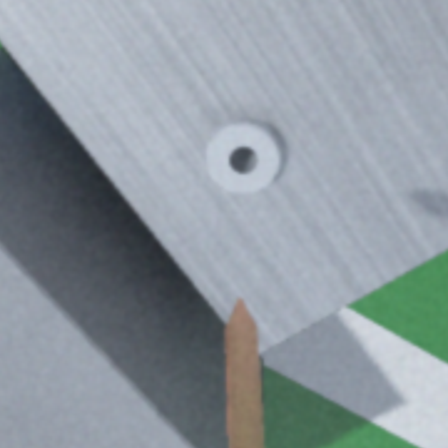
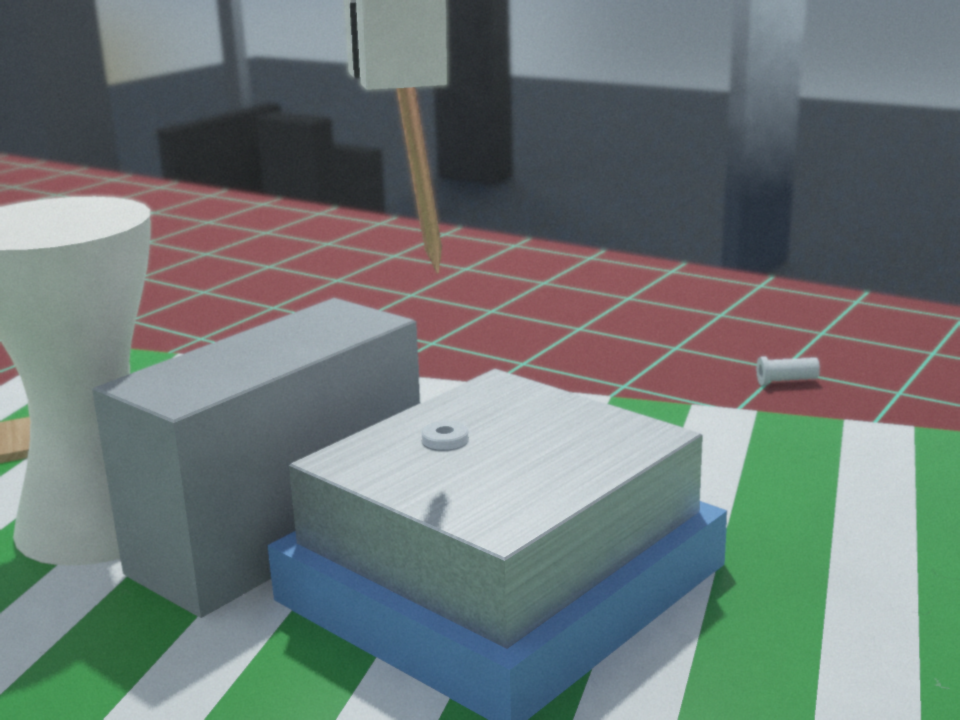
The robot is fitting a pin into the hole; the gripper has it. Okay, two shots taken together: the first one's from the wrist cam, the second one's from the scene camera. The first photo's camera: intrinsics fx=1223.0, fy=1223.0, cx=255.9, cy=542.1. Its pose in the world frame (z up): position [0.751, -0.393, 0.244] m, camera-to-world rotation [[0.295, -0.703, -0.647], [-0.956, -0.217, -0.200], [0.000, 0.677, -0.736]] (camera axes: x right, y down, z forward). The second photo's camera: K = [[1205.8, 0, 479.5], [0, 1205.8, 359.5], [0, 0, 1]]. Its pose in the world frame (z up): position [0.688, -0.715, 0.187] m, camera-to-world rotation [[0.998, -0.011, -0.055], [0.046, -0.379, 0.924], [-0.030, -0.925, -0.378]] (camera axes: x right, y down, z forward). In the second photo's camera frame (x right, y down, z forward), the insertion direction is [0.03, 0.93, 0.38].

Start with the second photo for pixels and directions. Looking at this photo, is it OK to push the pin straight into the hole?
No. Tilt the pin's tail end 7° to the right and 4° further from the camera, pivoting on its leading end. Then push it straight in.
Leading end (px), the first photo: (240, 299)
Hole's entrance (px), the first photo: (243, 160)
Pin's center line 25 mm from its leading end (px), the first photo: (245, 419)
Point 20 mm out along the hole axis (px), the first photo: (242, 216)
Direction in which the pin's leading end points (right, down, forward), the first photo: [-0.04, -0.76, 0.64]
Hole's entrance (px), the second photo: (444, 430)
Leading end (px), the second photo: (437, 272)
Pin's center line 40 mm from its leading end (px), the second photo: (411, 122)
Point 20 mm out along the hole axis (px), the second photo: (441, 362)
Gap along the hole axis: 45 mm
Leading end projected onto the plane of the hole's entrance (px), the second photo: (444, 429)
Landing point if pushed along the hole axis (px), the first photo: (242, 160)
